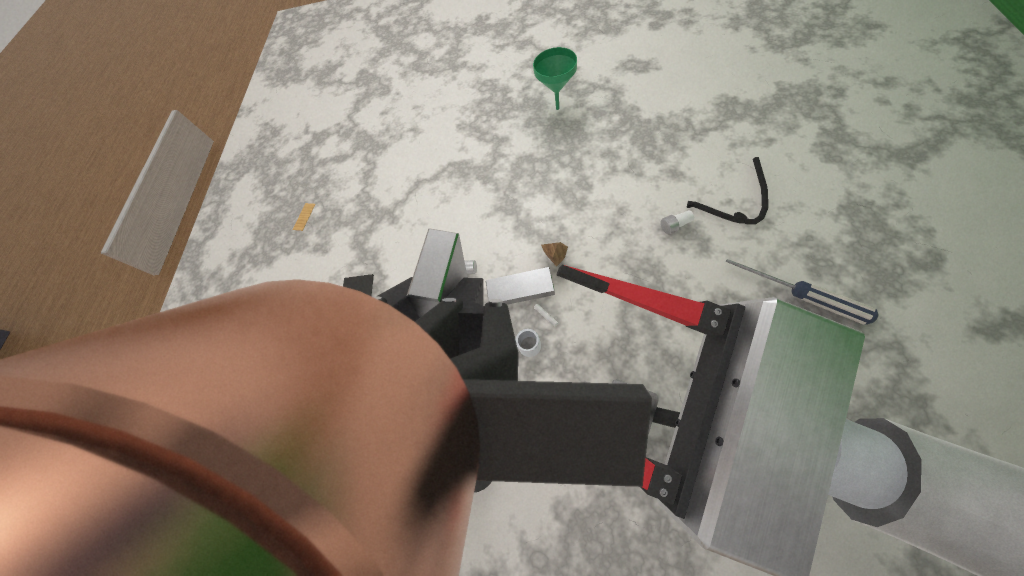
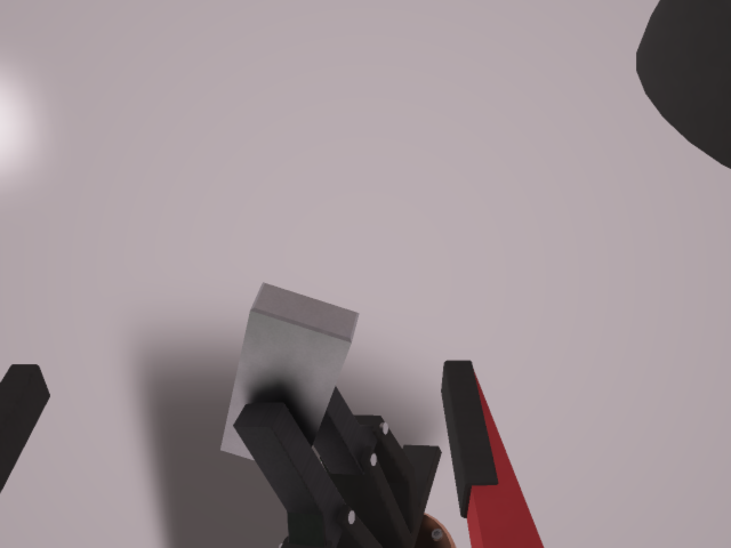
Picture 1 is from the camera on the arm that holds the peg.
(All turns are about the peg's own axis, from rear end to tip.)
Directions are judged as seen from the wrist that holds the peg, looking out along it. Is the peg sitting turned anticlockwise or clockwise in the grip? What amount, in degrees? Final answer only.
8° clockwise
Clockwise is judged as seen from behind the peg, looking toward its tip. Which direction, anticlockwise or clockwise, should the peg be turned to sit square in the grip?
anticlockwise
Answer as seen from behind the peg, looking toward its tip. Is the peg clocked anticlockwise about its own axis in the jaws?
no
